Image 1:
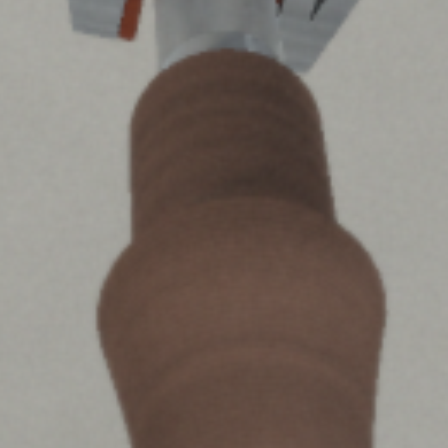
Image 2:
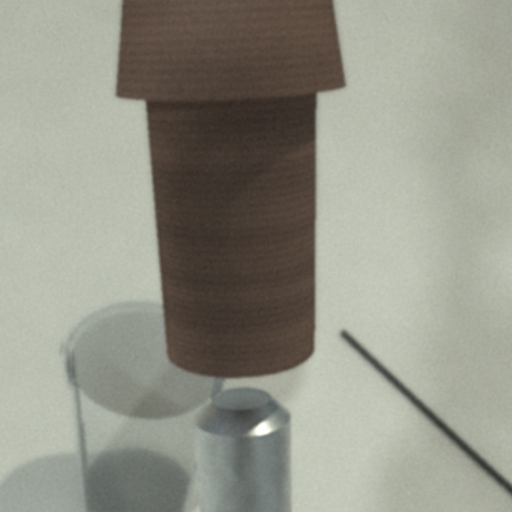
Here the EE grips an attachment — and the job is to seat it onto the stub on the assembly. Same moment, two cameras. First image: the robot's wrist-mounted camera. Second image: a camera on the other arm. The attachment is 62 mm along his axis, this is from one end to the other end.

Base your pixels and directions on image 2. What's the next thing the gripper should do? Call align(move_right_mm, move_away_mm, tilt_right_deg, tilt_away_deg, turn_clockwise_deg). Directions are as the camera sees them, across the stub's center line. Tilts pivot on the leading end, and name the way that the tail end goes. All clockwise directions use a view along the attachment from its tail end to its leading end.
align(-0.2, 0.2, 0, 0, 0)
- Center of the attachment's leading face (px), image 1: x=225, y=133
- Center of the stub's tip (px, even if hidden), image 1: x=224, y=102
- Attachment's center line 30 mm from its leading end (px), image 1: x=249, y=407
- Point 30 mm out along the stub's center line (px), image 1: x=248, y=365
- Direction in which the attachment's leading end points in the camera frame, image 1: [-0.05, -0.70, 0.71]
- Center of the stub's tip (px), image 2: x=241, y=398
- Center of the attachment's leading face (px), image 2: x=241, y=352
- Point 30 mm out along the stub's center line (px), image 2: x=225, y=30
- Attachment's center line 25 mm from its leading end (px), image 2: x=228, y=37
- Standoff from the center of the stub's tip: 5 mm
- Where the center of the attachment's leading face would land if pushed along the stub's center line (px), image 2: x=242, y=398
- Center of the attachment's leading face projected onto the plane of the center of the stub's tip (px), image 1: x=222, y=99
